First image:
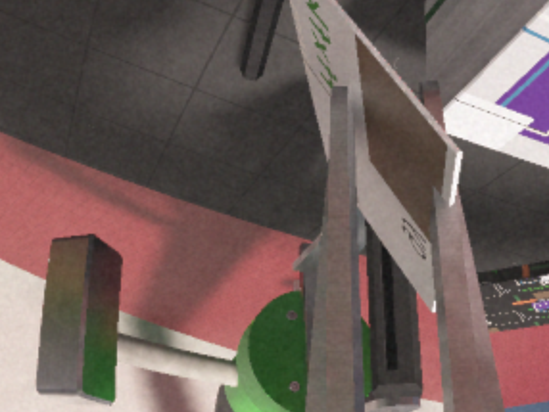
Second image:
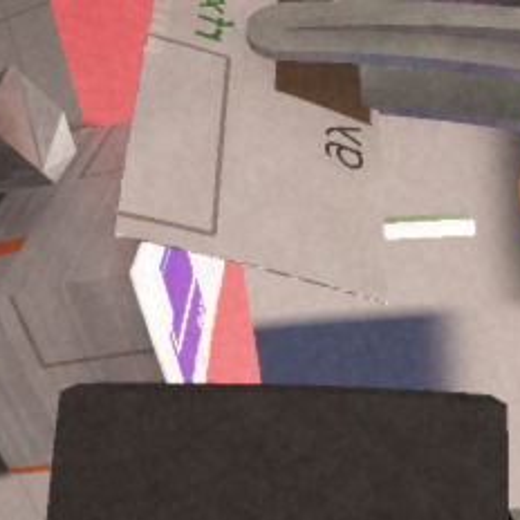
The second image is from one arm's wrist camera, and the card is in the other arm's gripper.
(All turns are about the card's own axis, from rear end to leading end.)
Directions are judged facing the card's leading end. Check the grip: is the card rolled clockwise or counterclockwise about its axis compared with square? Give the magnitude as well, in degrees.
Clockwise, 30°

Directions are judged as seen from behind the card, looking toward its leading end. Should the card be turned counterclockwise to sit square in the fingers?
No
